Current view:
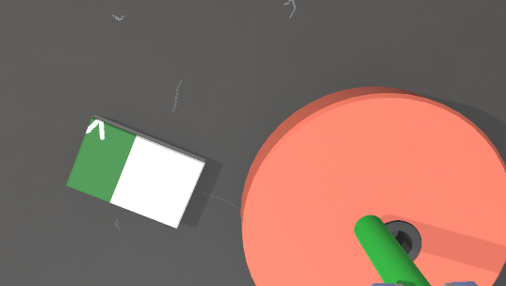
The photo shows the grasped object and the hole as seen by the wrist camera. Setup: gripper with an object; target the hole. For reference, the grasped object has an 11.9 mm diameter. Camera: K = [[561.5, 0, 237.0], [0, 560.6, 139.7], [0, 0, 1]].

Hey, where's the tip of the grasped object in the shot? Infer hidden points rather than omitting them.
(368, 228)

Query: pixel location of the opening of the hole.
(396, 245)

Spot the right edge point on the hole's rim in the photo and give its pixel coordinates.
(412, 245)

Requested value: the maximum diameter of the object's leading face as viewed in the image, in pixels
26 px

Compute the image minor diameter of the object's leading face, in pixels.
23 px

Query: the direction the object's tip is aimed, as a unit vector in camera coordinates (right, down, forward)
[-0.05, -0.26, 0.97]

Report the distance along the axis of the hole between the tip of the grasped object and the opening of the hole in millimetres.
5.7 mm

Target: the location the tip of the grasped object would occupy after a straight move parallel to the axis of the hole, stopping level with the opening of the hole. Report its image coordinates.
(364, 222)

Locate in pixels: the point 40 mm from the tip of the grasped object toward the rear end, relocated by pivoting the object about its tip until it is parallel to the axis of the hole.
(399, 274)

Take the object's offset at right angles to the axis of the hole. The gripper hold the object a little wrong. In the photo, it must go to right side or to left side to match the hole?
Right side

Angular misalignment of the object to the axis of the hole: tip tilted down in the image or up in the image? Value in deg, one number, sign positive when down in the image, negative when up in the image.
-2

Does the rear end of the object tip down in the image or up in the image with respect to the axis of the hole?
down

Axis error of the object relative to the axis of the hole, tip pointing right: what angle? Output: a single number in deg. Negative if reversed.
-1

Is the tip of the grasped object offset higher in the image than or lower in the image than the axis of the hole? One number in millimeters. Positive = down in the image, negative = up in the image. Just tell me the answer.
-9.9

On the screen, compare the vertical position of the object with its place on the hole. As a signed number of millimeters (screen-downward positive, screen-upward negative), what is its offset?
-9.9 mm
